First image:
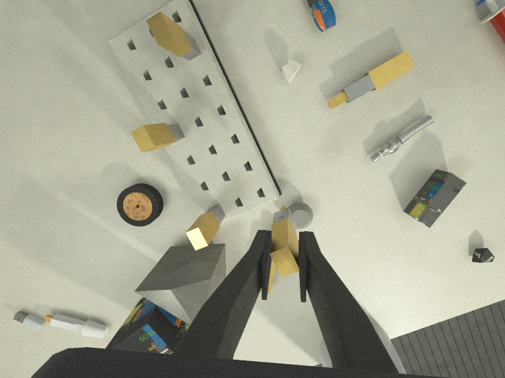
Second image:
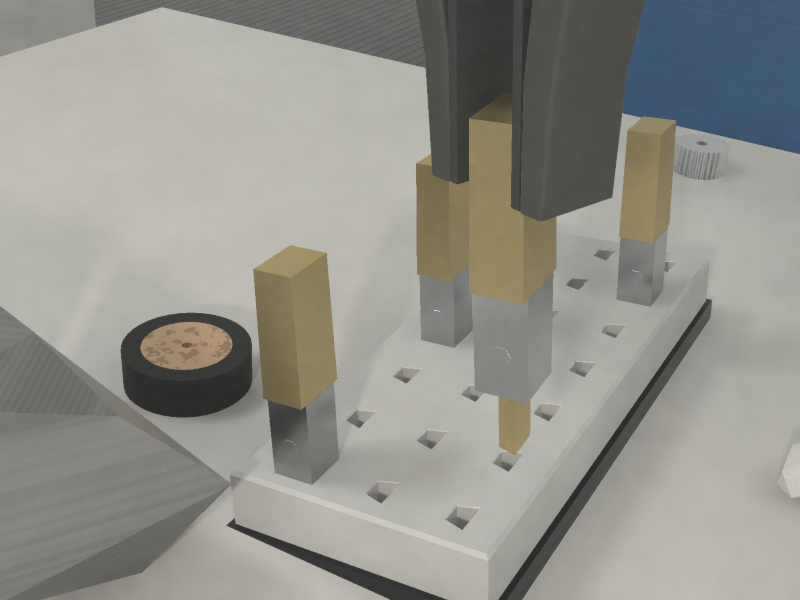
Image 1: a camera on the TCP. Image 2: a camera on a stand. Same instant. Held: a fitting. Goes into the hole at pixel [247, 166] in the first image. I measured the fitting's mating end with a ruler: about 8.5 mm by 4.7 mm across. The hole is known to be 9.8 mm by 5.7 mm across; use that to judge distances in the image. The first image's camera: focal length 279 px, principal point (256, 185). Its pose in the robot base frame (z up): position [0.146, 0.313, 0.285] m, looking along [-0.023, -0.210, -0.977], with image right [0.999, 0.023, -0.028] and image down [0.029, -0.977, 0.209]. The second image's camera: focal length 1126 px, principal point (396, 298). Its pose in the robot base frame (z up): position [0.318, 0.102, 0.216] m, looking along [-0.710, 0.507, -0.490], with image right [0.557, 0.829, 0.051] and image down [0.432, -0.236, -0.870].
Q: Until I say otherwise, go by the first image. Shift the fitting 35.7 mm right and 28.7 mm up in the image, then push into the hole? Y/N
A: No. That move goes the wrong way. Move the fitting 35.7 mm left and 28.7 mm up in the image. Then guide it straight in.
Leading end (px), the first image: (284, 209)
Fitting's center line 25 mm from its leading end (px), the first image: (284, 222)
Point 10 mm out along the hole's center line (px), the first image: (246, 168)
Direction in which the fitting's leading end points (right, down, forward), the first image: [0.10, -0.28, 0.95]
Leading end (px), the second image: (513, 443)
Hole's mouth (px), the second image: (506, 459)
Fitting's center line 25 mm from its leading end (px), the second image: (513, 349)
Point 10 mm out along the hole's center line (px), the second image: (507, 428)
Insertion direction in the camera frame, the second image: [0.03, 0.89, 0.45]
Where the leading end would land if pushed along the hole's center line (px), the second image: (511, 568)
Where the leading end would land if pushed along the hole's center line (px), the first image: (285, 197)
